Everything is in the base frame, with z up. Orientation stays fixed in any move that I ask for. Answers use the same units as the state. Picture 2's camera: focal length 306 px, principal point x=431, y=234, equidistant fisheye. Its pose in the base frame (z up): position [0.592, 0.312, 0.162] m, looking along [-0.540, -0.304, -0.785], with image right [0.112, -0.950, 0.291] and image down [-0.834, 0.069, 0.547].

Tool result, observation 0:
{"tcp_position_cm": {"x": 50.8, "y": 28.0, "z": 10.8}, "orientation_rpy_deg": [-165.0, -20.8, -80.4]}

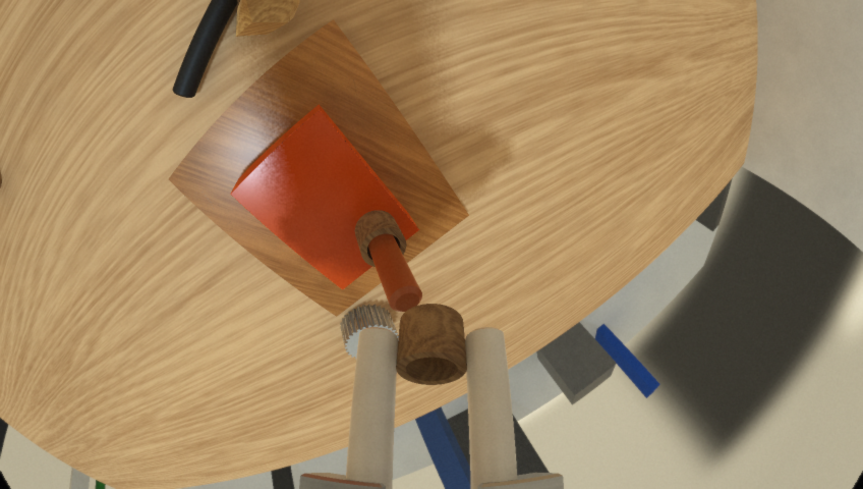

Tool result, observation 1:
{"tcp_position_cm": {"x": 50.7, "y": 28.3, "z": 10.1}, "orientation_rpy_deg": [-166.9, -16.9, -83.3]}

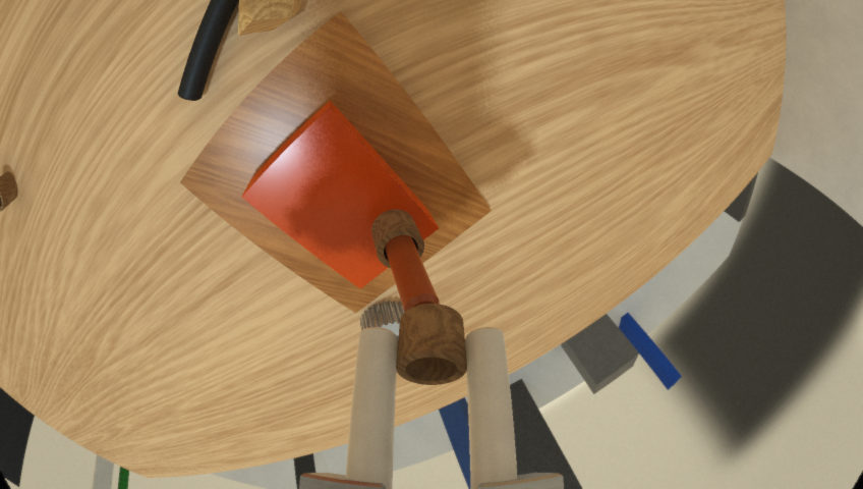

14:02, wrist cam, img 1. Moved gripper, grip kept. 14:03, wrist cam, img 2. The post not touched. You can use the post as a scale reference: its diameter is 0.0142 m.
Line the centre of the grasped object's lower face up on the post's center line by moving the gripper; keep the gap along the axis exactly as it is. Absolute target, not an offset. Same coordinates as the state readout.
{"x": 50.7, "y": 28.4, "z": 10.1}

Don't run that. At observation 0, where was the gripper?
{"x": 50.8, "y": 28.0, "z": 10.8}
